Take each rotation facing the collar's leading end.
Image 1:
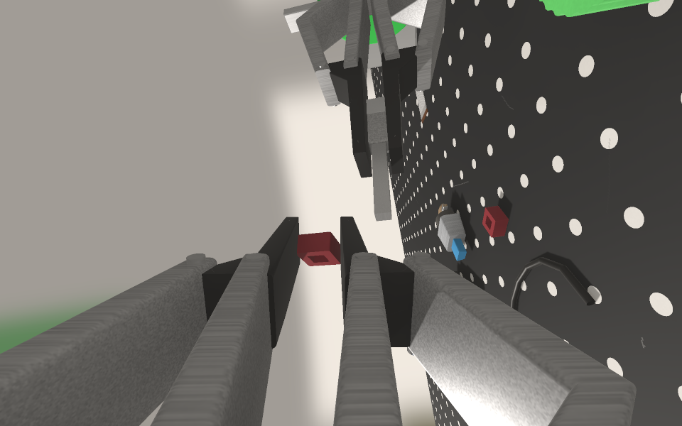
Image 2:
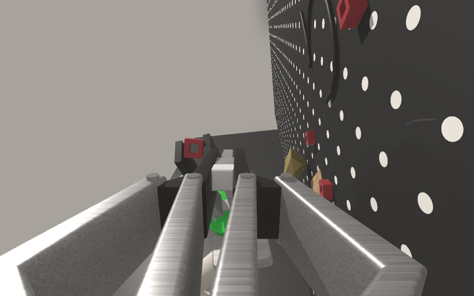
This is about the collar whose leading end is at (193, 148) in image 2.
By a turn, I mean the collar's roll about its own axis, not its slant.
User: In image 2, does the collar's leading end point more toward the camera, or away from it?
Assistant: Toward

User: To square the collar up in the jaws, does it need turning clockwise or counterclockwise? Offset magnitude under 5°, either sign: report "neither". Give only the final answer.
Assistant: Counterclockwise
